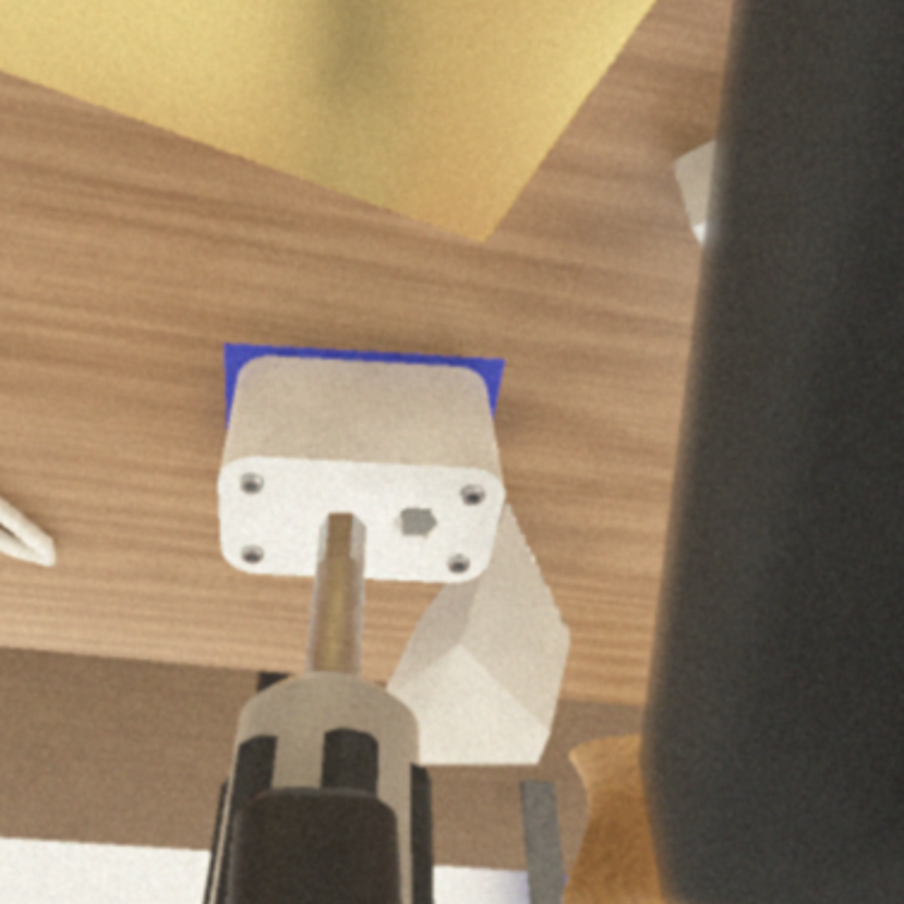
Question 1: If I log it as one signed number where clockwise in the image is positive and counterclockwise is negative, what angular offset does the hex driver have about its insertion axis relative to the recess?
-9°
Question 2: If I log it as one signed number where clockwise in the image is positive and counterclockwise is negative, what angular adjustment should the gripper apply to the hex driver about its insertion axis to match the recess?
9°
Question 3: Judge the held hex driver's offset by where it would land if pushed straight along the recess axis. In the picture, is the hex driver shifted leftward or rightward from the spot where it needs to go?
It's shifted leftward.
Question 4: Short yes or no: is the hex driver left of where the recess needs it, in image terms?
Yes
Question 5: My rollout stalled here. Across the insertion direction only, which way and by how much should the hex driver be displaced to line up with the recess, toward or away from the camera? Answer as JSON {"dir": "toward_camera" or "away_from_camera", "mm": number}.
{"dir": "away_from_camera", "mm": 9.3}
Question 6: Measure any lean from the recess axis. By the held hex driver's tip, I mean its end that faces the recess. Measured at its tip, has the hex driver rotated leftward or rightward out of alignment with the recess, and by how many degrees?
Rightward, 2°
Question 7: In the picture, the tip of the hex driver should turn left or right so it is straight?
left
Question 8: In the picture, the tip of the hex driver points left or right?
right
